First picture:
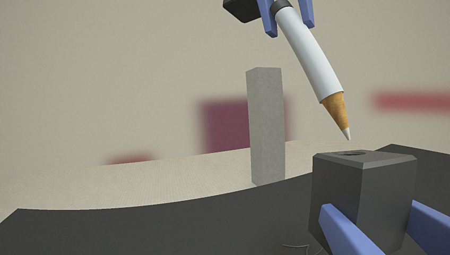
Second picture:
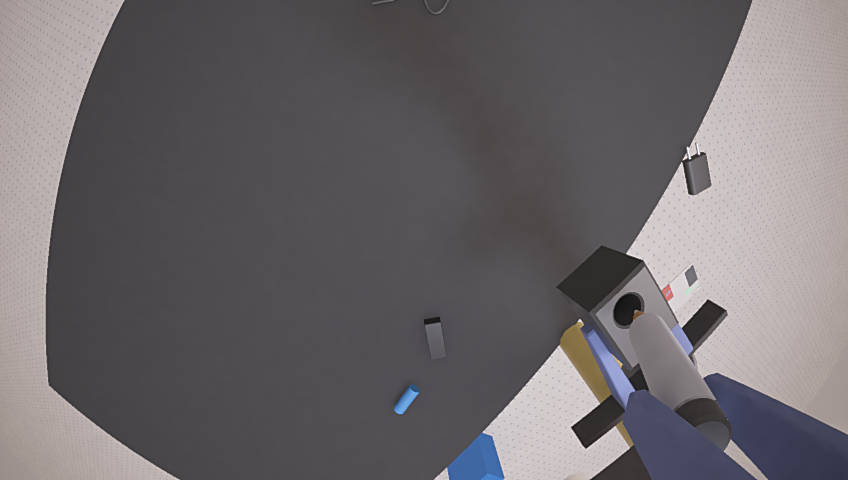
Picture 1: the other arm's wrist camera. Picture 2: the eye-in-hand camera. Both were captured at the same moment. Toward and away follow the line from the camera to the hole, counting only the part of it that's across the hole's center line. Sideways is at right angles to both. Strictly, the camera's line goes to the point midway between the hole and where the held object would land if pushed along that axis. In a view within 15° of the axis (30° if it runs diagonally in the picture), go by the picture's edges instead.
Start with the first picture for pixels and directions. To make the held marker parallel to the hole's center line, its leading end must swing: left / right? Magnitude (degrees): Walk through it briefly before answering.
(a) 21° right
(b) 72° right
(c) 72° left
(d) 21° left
Leading end at (349, 140)
50 mm back along its center line: (308, 52)
If it were straight, that would be at (338, 40)
The difference has a component of 32.2 px left
At about 1.82 px/mm, that's 32.2 / 1.82 = 17.7 mm
Its back end leans asin(17.7 / 50) = 21° that way, so its leading end points right
Answer: d

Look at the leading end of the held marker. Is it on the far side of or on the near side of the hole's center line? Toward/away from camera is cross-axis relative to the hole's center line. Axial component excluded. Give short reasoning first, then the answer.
The first picture: leading end at (349, 140), hole at (349, 153)
The second picture: leading end at (636, 311), hole at (628, 310)
Let g be the gap along the axis, d the offset away from the first picture's camera, and s the offset to the right in the first picture
s ≈ -0.2 mm
In the first picture it looks 6.3 mm out along the axis: 0.99 g + 0.11 d = 6.3
In the second picture it looks -1.2 mm across the axis (down is positive): -0.82 d - 0.57 s = -1.2
Solving: g = 6.2 mm, d = 1.6 mm
Answer: far side

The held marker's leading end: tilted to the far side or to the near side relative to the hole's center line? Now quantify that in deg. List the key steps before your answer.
If it were straight, the held marker would be seen about 87° from end-on
It's seen about 89° from end-on
Its back end leans 89 - 87 = 2° to the far side, so its leading end points to the near side
Answer: 2° to the near side
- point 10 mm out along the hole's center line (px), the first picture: (349, 131)
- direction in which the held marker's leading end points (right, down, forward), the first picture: [0.29, 0.92, -0.26]
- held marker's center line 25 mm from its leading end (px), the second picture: (648, 334)
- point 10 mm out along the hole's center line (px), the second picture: (640, 318)
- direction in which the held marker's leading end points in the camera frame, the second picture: [0.35, -0.13, 0.93]
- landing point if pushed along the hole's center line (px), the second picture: (628, 307)
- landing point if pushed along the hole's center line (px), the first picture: (349, 152)

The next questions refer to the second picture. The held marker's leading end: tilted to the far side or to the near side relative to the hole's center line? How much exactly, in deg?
18° to the far side

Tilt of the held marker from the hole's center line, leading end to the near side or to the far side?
far side

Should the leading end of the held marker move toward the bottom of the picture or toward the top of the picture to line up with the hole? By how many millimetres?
1.2 mm down

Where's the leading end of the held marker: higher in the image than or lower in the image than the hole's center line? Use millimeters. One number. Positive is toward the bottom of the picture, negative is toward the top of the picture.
-1.2
